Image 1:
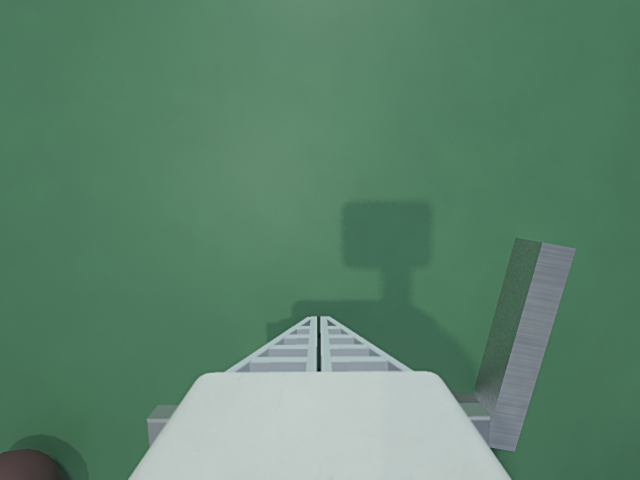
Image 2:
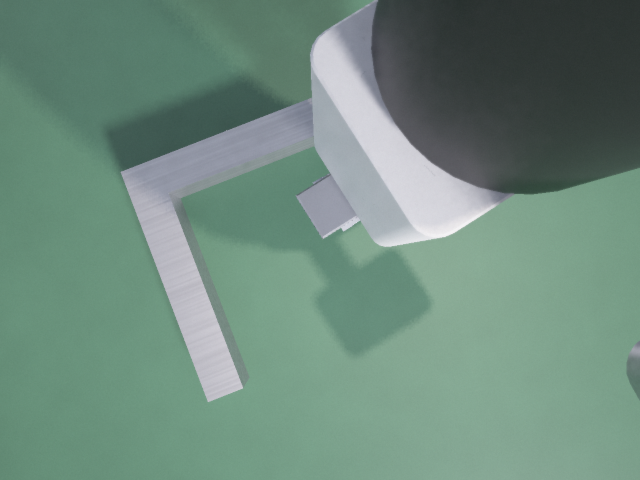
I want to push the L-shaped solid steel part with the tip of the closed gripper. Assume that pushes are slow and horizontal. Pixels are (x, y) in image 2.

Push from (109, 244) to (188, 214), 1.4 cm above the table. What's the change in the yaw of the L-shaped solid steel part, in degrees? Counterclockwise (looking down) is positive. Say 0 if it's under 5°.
0
